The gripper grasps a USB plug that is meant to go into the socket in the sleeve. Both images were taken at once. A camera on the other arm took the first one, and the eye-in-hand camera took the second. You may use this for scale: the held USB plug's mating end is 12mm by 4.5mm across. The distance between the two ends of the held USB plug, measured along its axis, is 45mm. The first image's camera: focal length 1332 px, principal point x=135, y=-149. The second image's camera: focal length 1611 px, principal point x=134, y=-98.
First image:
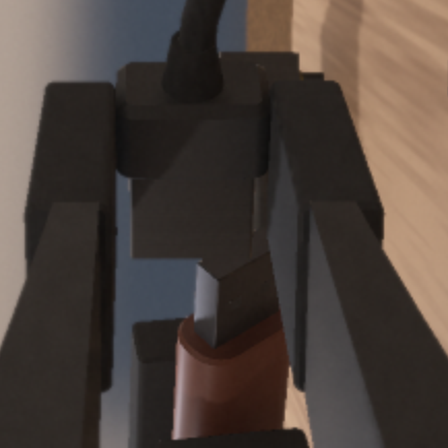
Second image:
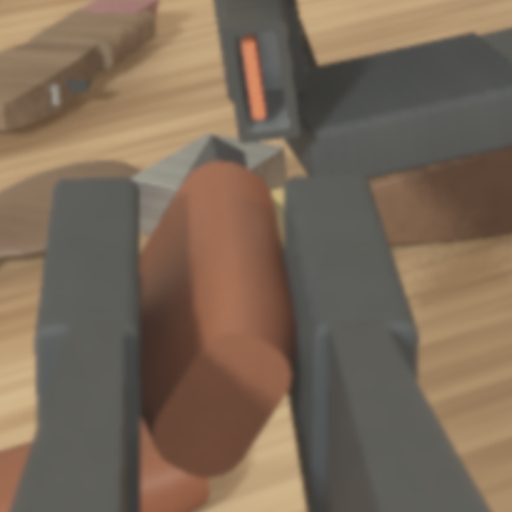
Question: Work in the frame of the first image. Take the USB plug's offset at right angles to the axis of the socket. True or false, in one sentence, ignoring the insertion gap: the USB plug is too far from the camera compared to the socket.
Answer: True, it is too far from the camera.

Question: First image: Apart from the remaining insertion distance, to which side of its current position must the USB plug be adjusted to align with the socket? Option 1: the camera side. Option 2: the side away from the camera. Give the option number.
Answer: 1

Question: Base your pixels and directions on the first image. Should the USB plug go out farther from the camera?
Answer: No

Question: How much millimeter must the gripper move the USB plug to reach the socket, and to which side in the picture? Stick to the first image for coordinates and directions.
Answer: 7 mm to the left

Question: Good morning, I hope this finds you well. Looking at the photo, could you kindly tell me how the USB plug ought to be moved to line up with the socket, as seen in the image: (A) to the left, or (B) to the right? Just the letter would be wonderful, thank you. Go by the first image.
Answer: A

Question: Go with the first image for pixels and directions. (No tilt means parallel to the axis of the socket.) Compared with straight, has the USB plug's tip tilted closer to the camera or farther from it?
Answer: Farther from the camera.
